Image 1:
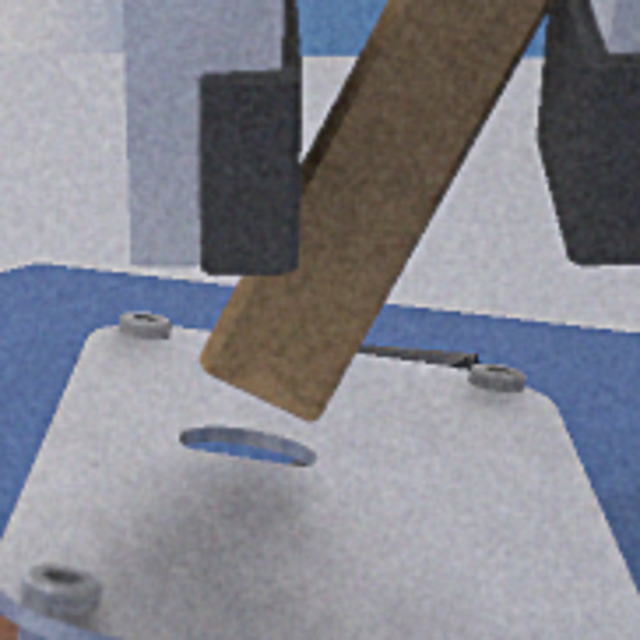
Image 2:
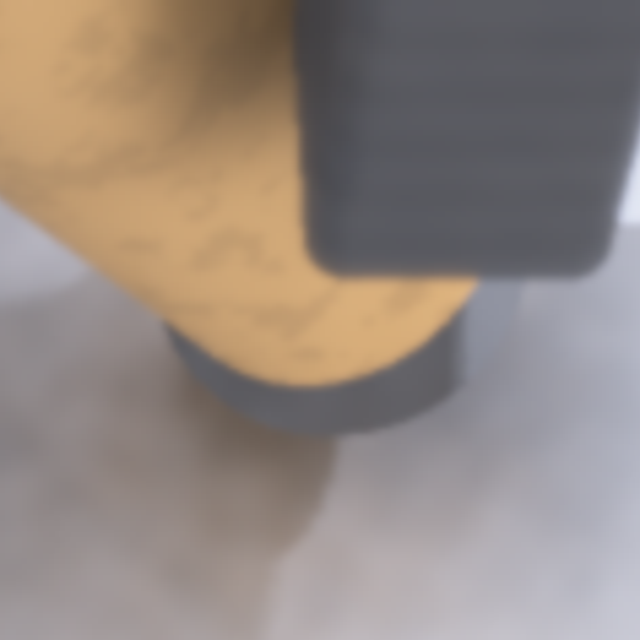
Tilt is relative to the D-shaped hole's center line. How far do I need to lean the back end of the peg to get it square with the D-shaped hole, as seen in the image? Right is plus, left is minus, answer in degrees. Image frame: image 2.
18.0°

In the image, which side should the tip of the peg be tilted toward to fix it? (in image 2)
Left

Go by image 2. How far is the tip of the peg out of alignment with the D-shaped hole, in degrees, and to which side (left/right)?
18.0 degrees, right

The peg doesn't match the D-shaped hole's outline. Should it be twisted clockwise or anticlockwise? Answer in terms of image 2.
clockwise

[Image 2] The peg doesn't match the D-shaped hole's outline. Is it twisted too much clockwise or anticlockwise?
anticlockwise

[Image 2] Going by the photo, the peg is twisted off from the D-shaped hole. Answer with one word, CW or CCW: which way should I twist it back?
CW
